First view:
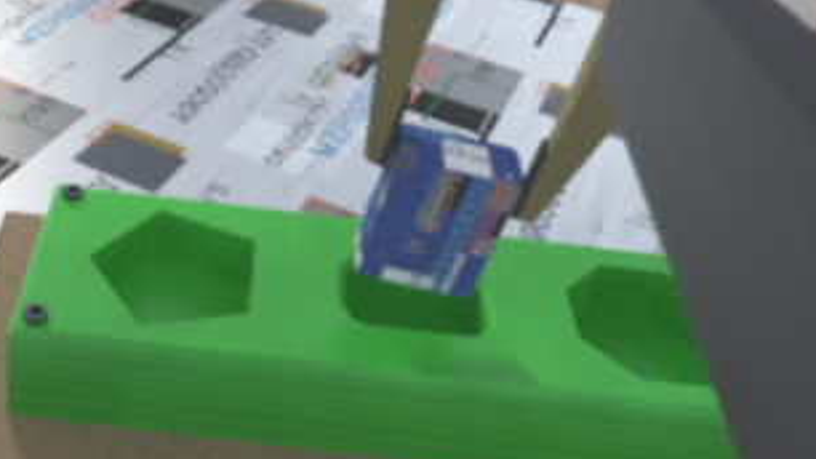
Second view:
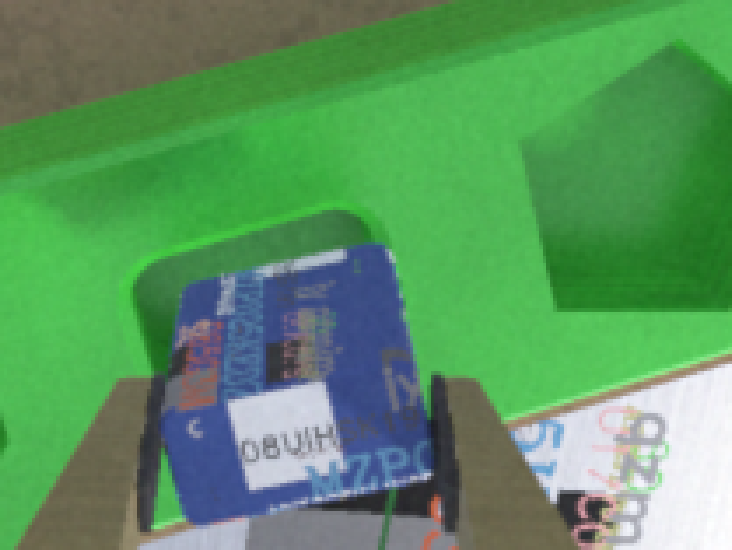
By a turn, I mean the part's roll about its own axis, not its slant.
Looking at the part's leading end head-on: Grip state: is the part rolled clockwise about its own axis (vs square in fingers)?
Yes
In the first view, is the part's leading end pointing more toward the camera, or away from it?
Away
